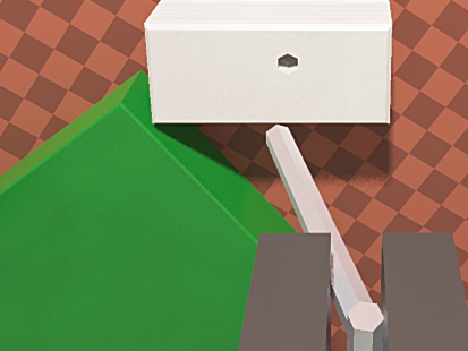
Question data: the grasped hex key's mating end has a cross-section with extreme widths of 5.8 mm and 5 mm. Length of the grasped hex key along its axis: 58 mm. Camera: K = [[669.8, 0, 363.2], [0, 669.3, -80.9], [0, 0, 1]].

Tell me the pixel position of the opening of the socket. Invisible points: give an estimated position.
[287, 63]
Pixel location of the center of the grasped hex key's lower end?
[276, 134]
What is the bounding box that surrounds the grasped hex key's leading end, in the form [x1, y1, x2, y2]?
[265, 124, 287, 145]
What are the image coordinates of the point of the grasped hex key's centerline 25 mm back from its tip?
[309, 206]
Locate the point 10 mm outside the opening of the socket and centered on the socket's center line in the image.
[284, 82]
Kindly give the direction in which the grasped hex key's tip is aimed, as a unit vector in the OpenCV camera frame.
[-0.37, -0.28, 0.89]
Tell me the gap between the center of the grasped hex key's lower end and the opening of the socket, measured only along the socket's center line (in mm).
31.3
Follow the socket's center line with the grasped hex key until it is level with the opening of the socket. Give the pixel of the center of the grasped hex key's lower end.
[289, 69]
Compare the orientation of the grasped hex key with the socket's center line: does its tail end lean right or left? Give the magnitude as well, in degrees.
20.6° right
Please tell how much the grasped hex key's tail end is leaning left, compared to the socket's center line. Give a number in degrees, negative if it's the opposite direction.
-20.6
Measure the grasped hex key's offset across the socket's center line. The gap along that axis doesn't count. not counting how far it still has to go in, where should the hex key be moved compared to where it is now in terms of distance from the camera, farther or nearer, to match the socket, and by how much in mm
nearer, 1.5 mm
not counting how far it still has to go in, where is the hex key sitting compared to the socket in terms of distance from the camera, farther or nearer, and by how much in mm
farther, 1.5 mm
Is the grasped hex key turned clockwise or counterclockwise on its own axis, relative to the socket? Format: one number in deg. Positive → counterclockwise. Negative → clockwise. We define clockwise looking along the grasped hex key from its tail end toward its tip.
0.0
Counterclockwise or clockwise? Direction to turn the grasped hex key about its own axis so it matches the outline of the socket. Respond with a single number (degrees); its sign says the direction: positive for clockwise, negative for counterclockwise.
0.0
